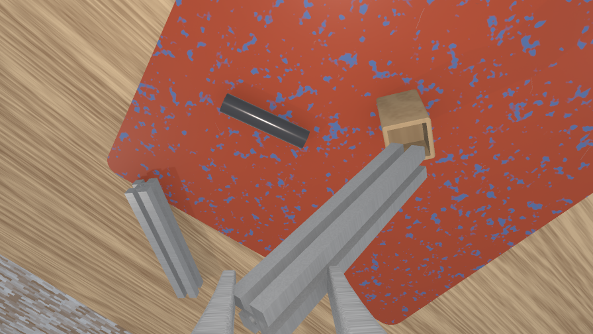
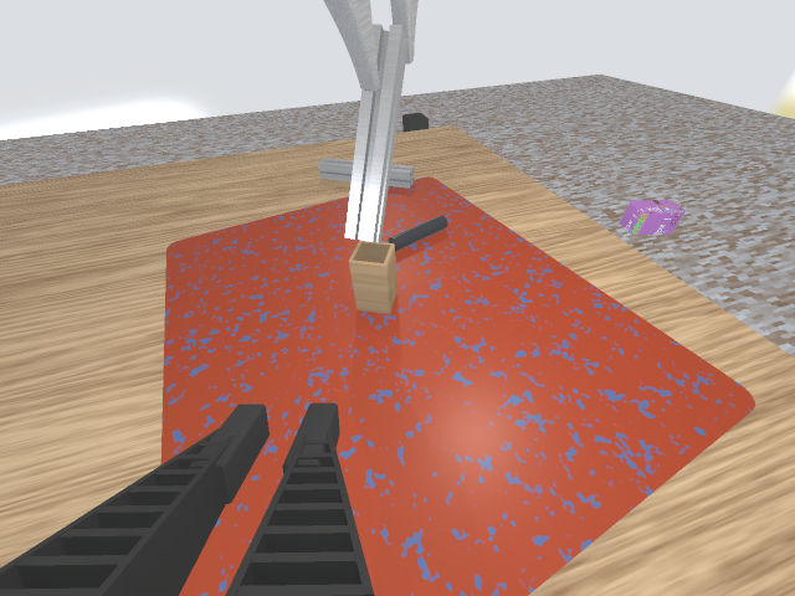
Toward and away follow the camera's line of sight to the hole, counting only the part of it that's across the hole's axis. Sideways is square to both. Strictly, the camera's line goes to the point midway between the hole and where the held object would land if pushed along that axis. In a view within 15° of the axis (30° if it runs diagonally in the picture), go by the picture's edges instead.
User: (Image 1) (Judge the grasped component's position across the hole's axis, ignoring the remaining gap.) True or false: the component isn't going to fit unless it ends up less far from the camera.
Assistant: True

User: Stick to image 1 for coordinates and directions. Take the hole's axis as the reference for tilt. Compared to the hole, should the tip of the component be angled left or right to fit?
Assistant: Left.

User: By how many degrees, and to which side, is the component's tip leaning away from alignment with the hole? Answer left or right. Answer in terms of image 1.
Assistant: 34 degrees, right

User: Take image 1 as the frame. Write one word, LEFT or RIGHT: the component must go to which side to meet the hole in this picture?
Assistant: RIGHT

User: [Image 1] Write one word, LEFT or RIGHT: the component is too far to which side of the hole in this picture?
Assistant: LEFT

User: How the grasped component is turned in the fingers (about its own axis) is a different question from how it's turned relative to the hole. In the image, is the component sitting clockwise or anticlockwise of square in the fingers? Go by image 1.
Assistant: anticlockwise

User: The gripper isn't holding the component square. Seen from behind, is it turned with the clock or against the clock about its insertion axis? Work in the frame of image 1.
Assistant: It's turned against the clock.
